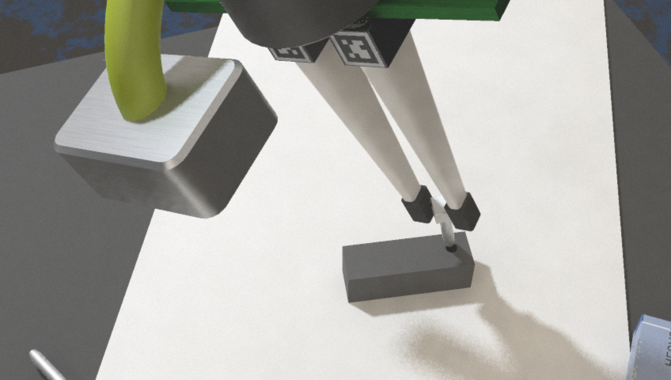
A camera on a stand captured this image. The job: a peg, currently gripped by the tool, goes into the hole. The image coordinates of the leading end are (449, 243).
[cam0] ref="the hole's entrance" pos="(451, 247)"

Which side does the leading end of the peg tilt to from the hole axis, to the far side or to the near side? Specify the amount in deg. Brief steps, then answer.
Leading end at (449, 243)
30 mm back along its center line: (444, 215)
If it were straight, that would be at (455, 200)
The difference has a component of 14.7 px to the near side
At about 1.84 px/mm, that's 14.7 / 1.84 = 8.0 mm
Its top leans asin(8.0 / 30) = 15° that way, so its leading end points to the far side
Answer: far side, 15°

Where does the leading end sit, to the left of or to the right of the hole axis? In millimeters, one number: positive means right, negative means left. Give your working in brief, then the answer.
Leading end at (449, 243), hole at (451, 247)
Gap along the axis ≈ 0.6 mm
Pushed straight in, it lands at (449, 244)
Its miss has a component of 2.5 px left
Scale that way ≈ 2.26 px/mm
Offset = 2.5 / 2.26 = 1.1 mm
Answer: -1.1

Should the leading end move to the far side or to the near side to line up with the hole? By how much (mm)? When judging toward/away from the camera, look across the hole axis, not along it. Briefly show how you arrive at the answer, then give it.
Leading end at (449, 243), hole at (451, 247)
Gap along the axis ≈ 0.6 mm
Pushed straight in, it lands at (449, 244)
Its miss has a component of 3.3 px to the far side
Scale that way ≈ 1.79 px/mm
Offset = 3.3 / 1.79 = 1.8 mm
Answer: near side, 1.8 mm

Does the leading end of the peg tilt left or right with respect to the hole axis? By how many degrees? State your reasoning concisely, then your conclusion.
Leading end at (449, 243)
30 mm back along its center line: (444, 215)
If it were straight, that would be at (455, 200)
The difference has a component of 9.1 px left
At about 2.4 px/mm, that's 9.1 / 2.4 = 3.8 mm
Its top leans asin(3.8 / 30) = 7° that way, so its leading end points right
Answer: right, 7°
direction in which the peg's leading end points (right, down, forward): [0.18, 0.44, 0.88]
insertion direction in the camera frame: [0.01, 0.65, 0.76]
